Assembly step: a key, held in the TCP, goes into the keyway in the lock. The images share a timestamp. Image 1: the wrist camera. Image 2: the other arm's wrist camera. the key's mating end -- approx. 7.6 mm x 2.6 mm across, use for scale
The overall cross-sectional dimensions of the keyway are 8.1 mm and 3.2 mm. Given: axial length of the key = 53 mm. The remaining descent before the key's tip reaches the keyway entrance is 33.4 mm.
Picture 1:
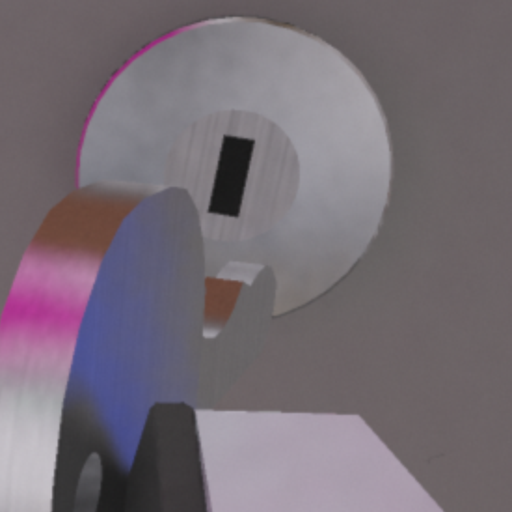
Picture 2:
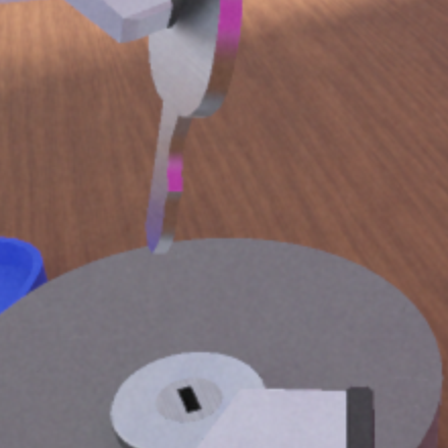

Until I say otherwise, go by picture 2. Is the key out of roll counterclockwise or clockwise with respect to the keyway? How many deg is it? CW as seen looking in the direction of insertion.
counterclockwise, 6°
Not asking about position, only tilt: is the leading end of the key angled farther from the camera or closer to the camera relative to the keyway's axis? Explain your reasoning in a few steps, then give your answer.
If it were straight, the key would be seen about 60° from end-on
It's seen about 63° from end-on
Its rear end leans 63 - 60 = 3° farther from the camera, so its leading end points closer to the camera
=> closer
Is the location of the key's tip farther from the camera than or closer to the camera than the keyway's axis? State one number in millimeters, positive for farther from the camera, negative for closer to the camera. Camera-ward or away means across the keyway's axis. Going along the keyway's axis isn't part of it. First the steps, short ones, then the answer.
Leading end at (157, 250), keyway at (189, 399)
Gap along the axis ≈ 33.4 mm
Pushed straight in, it lands at (179, 389)
Its miss has a component of 11.1 px farther from the camera
Scale that way ≈ 3.16 px/mm
Offset = 11.1 / 3.16 = 3.5 mm
=> +3.5
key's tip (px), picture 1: (258, 294)
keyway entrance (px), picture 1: (231, 176)
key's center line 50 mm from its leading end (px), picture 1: (37, 500)
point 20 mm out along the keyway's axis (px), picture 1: (244, 214)
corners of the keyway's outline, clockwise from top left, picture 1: (223, 134), (255, 139), (238, 217), (207, 212)
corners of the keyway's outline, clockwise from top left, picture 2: (176, 389), (191, 385), (202, 409), (187, 413)
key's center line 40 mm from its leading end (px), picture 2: (191, 27)
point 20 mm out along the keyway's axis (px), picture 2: (176, 319)
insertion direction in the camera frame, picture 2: [0.03, 0.80, 0.60]
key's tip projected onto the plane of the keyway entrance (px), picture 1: (233, 213)
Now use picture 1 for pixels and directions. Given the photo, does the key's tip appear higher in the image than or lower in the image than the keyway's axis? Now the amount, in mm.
lower, 3.8 mm
